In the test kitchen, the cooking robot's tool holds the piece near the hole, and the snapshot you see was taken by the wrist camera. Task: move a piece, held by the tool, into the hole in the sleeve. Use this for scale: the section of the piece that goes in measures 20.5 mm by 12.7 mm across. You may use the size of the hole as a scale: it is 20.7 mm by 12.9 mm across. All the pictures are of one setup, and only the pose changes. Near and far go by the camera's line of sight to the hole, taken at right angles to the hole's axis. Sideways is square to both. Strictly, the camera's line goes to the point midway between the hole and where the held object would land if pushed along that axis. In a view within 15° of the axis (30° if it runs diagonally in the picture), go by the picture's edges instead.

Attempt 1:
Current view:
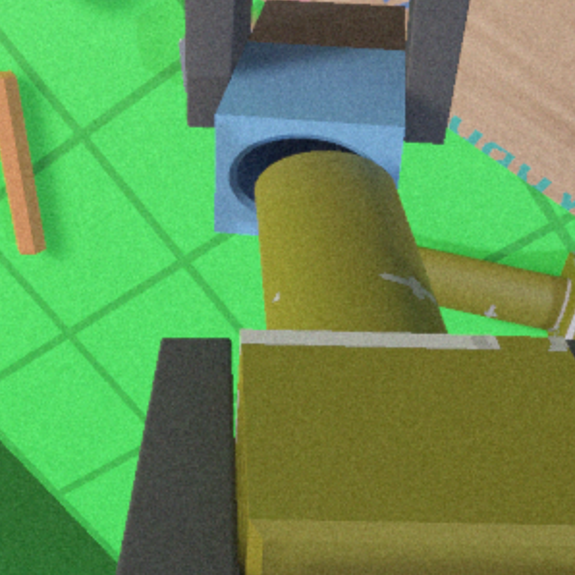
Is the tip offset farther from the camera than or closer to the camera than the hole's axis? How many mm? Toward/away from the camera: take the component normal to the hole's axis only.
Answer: 0 mm
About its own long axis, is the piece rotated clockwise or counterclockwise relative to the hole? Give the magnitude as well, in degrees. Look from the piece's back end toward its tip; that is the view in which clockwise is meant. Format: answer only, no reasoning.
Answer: 1.3° clockwise
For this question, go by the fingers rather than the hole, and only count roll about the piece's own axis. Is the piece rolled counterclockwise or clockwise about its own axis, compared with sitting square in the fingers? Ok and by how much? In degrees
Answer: 1.3° clockwise
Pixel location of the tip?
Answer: (325, 191)
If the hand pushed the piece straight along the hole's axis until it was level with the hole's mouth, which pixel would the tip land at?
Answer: (326, 186)
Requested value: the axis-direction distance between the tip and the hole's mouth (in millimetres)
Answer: 2

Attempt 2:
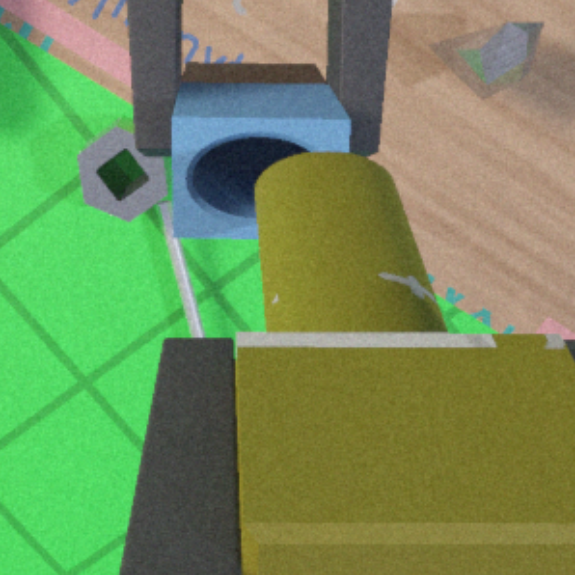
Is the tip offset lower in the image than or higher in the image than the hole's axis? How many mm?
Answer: 1 mm higher
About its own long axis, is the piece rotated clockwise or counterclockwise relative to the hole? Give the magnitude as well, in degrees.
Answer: 0.2° counterclockwise
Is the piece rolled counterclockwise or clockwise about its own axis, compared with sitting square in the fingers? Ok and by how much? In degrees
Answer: 0.0°
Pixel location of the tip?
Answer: (325, 191)
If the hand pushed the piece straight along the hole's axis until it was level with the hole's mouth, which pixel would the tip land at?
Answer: (319, 176)
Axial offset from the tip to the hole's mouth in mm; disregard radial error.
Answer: Can't tell exactly when looking along the axis: probably 7 to 24 mm. A look from the side would settle it.

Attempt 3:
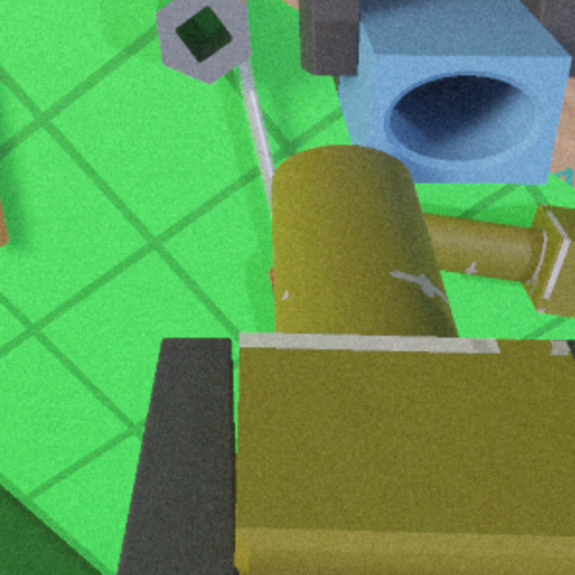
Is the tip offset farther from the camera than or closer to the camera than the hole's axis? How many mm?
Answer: 1 mm farther
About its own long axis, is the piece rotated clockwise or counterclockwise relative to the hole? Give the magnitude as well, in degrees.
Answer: 0.1° counterclockwise
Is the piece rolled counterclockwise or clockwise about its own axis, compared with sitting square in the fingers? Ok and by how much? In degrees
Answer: 0.0°
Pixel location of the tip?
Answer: (341, 184)
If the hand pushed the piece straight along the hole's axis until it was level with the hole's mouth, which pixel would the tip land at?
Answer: (340, 180)
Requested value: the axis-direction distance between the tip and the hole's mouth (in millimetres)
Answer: 2

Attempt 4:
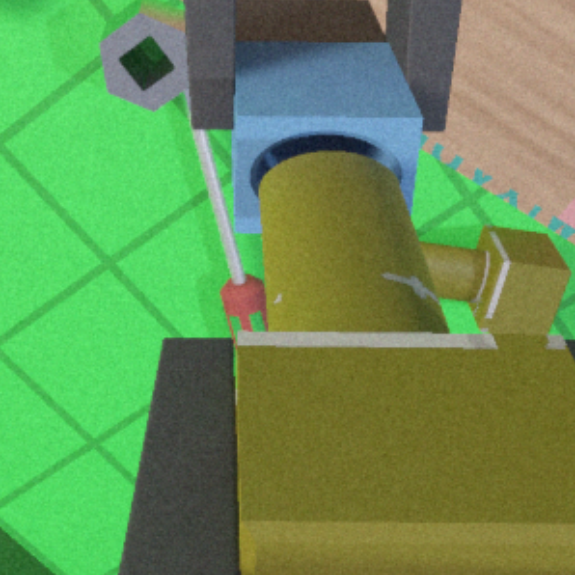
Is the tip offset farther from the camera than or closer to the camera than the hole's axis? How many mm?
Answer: 0 mm
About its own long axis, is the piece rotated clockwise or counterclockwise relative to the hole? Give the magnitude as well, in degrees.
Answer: 0.0°
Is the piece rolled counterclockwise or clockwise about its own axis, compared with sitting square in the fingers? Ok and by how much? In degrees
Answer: 0.0°
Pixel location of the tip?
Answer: (329, 191)
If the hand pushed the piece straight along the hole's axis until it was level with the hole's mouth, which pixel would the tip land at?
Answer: (326, 177)
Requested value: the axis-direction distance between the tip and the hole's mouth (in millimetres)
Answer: 5

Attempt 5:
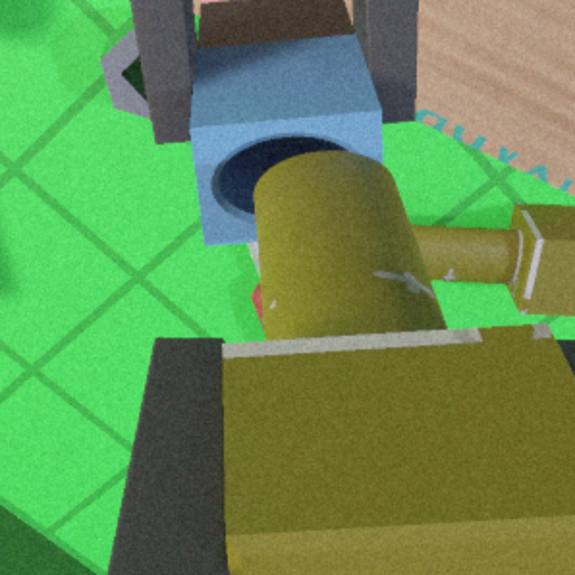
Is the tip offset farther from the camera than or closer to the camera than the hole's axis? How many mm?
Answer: 2 mm farther
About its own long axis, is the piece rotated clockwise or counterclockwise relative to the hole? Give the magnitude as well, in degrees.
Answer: 1.7° clockwise
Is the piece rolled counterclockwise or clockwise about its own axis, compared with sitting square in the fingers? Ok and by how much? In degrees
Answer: 4.8° counterclockwise
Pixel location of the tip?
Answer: (324, 191)
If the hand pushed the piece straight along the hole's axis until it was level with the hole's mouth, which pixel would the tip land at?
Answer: (324, 190)
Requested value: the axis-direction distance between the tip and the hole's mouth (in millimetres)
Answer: 0
